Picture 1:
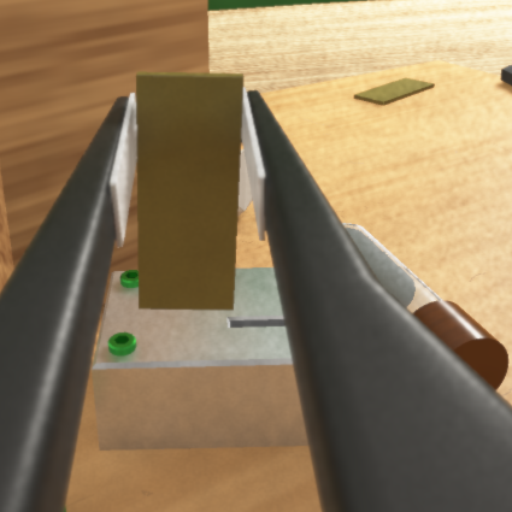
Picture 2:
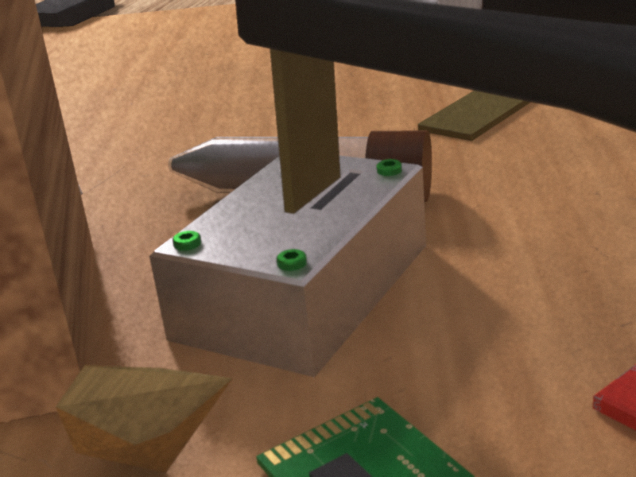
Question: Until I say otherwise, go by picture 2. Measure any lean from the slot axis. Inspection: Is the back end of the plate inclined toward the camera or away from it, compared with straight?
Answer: The back end is inclined 2.0° away from the camera.
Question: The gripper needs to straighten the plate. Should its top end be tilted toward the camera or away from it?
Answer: toward
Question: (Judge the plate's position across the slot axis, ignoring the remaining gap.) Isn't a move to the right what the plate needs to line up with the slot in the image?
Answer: Yes
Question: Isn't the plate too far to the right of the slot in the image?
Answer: No
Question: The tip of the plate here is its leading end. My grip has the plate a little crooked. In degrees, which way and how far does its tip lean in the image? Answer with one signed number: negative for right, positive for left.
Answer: 1.8°
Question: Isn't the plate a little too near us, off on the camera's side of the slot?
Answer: Yes
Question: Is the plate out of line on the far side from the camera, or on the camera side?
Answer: On the camera side, 18.8 mm.
